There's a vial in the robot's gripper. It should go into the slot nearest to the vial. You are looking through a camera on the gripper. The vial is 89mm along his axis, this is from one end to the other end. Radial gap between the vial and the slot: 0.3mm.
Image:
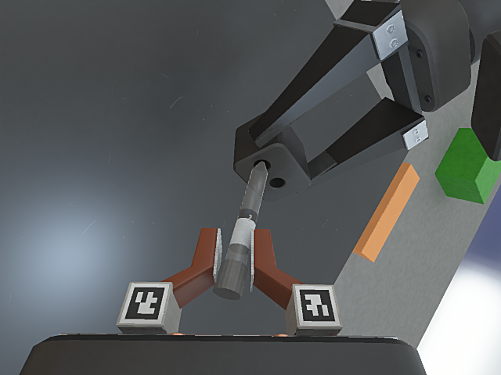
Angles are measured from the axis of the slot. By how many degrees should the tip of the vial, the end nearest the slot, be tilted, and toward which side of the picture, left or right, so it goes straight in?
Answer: 12° to the left
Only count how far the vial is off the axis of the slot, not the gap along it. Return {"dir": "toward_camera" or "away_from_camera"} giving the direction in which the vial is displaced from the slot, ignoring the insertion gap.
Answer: {"dir": "toward_camera"}
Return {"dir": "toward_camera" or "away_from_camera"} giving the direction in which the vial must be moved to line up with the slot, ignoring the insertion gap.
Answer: {"dir": "away_from_camera"}
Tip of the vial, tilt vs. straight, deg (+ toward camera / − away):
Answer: -2°
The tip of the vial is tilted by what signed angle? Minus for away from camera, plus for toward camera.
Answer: -2°
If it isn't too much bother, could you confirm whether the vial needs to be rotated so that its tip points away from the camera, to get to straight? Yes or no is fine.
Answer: No
